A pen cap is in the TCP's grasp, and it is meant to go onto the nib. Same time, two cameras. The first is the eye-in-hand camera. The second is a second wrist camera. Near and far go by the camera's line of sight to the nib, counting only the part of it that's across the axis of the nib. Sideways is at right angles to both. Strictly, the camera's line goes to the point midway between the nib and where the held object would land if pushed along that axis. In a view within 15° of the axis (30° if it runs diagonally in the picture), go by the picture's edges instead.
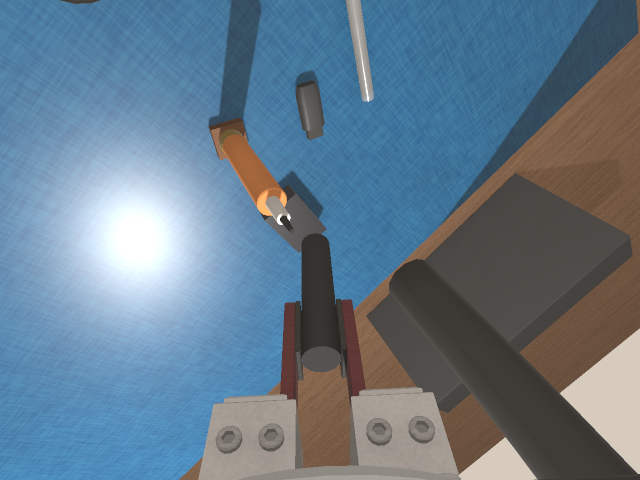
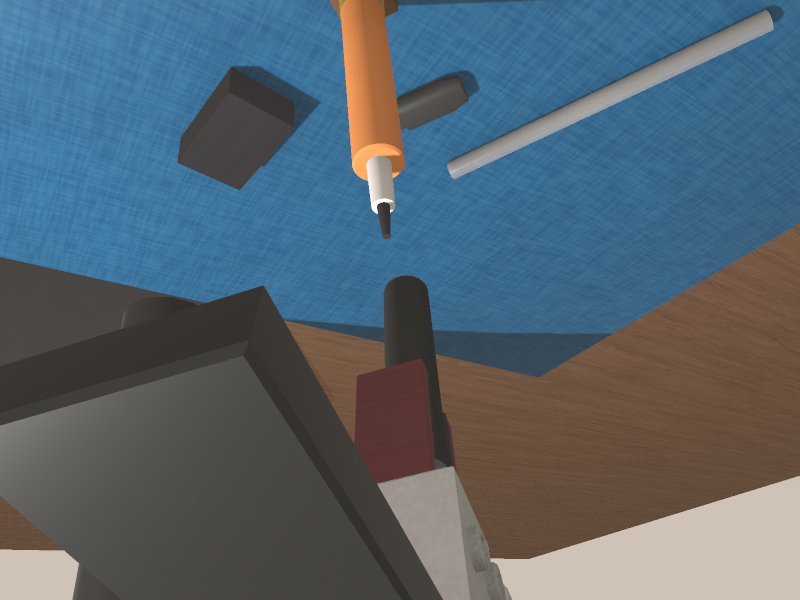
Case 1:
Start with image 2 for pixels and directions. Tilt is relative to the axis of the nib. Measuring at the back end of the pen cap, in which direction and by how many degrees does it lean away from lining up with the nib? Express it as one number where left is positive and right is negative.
+2°
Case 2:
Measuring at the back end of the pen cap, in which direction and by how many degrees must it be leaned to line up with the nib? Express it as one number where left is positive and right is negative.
-2°
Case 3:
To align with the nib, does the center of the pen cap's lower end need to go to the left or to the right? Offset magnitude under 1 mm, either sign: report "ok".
left
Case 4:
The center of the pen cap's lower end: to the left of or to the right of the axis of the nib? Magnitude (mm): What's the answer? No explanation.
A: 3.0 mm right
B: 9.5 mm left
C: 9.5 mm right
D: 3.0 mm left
A
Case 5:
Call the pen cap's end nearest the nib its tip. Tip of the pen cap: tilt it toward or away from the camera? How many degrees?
Toward, 22°
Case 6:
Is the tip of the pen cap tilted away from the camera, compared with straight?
Yes
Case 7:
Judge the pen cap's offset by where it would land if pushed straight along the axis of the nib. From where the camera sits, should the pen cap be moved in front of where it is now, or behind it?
in front
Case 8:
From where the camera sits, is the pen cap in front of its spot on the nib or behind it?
behind
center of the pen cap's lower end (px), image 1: (315, 244)
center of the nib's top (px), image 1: (291, 231)
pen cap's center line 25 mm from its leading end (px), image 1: (317, 289)
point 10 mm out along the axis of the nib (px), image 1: (301, 245)
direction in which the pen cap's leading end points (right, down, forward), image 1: [-0.03, -0.58, 0.81]
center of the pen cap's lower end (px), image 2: (405, 293)
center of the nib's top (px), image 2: (386, 236)
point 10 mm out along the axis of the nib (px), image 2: (390, 270)
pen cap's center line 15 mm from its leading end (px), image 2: (408, 333)
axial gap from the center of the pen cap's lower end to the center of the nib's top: 14.7 mm
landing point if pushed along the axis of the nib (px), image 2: (399, 243)
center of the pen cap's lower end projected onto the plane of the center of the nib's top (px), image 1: (300, 224)
